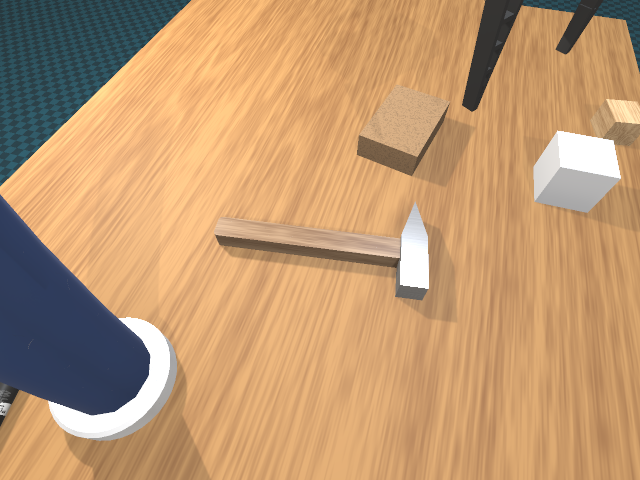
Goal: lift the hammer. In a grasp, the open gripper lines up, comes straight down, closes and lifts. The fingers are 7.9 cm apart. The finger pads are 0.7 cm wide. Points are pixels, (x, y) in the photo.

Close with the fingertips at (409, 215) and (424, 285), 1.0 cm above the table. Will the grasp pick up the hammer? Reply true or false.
false
